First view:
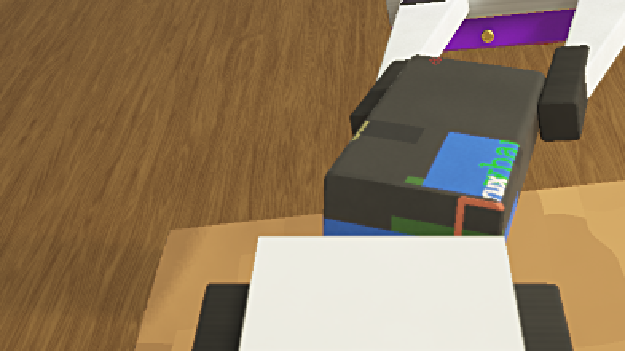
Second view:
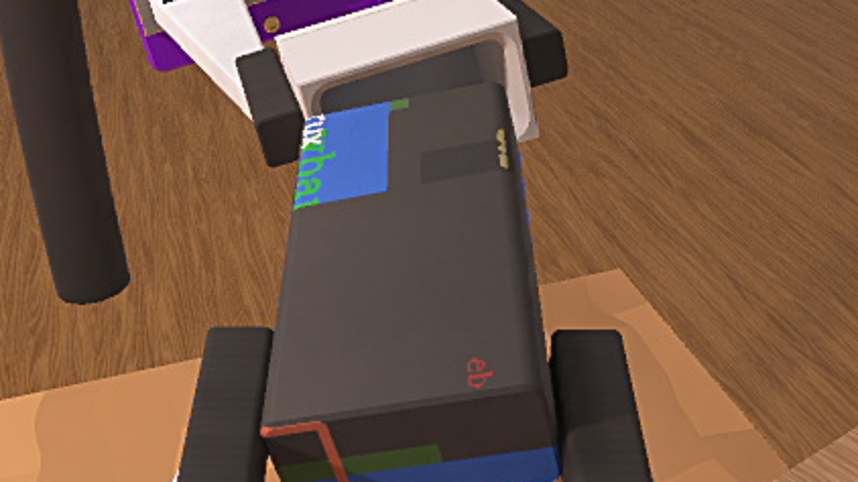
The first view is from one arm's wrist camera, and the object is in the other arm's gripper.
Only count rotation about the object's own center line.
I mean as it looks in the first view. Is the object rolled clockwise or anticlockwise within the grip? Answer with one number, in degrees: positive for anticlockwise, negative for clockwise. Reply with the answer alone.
-13
